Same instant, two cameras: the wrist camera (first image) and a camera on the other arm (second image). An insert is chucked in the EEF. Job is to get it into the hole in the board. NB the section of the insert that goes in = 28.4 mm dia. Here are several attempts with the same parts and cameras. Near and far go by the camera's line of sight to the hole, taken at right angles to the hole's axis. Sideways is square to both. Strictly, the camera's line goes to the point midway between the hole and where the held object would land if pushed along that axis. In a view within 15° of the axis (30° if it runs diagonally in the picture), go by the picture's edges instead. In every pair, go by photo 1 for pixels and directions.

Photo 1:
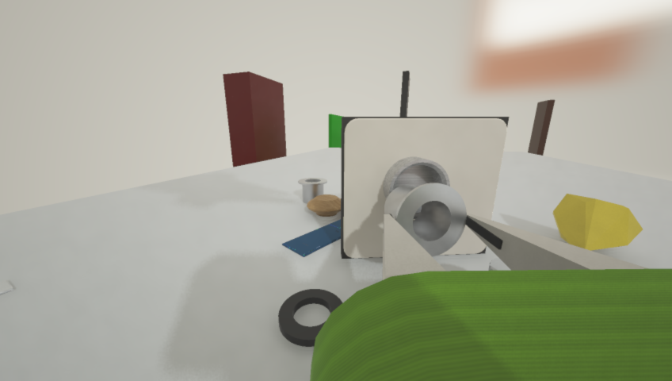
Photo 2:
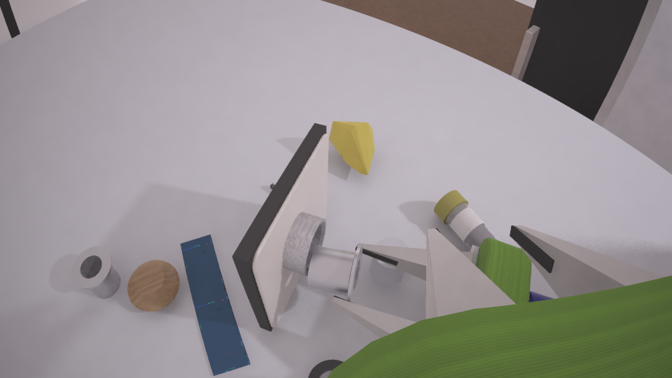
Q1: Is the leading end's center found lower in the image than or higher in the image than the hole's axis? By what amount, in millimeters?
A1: Lower, 10 mm
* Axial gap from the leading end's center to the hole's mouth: 2 mm

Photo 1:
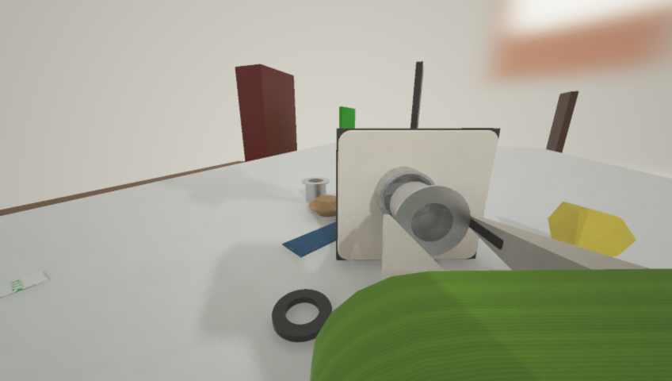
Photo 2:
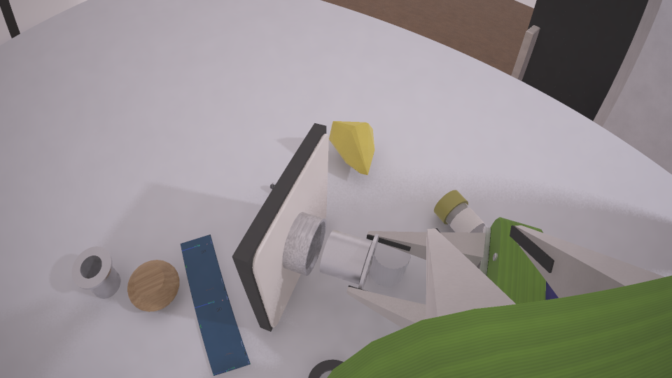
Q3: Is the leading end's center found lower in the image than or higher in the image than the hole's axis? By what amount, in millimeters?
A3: 0 mm
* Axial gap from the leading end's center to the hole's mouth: 8 mm

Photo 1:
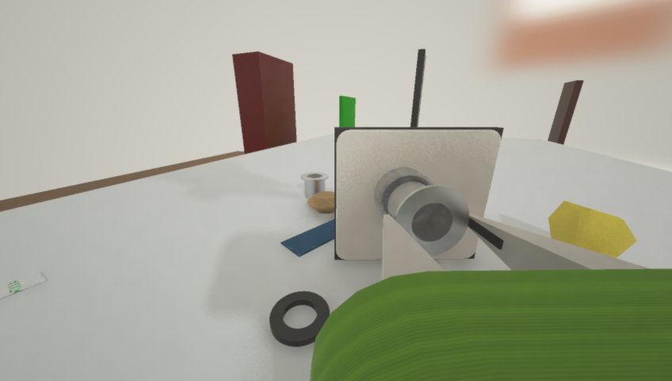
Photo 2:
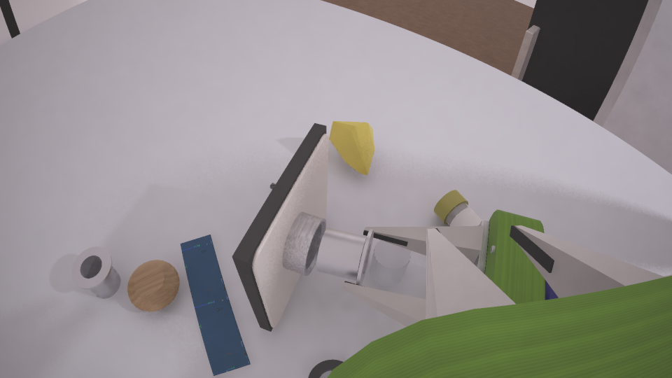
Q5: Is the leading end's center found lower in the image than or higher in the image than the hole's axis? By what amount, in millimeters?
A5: 0 mm
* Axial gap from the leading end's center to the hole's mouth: 5 mm

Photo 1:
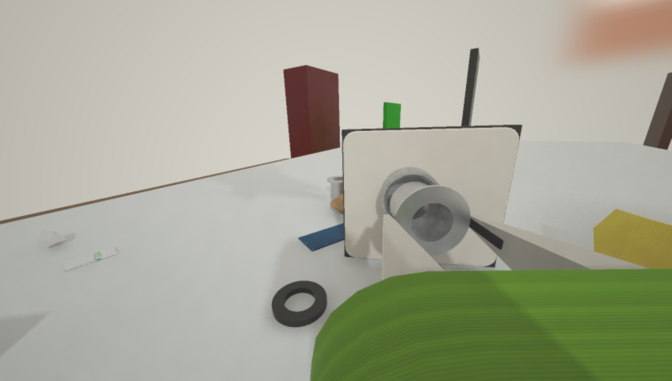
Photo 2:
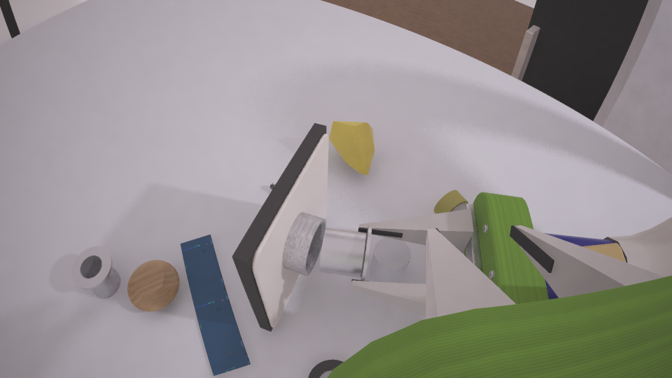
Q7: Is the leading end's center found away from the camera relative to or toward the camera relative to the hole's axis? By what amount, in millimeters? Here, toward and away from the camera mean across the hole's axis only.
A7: 0 mm
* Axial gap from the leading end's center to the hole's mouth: 5 mm

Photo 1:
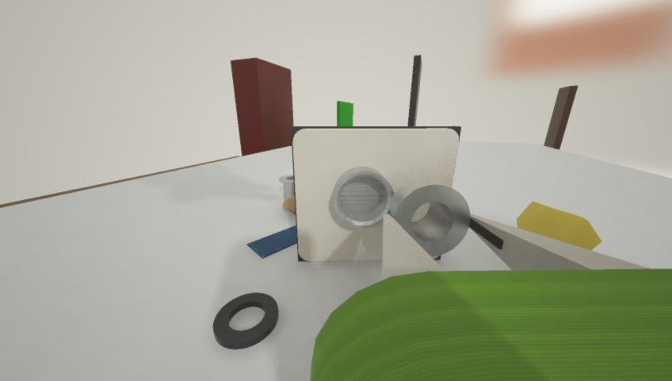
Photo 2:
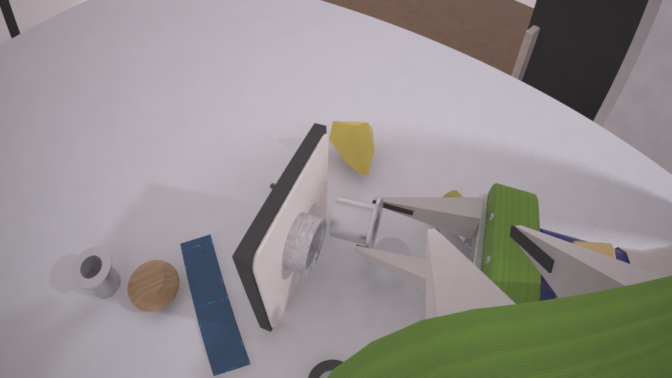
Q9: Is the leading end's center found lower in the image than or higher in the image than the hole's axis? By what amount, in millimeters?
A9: Lower, 2 mm
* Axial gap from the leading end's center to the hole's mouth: 4 mm
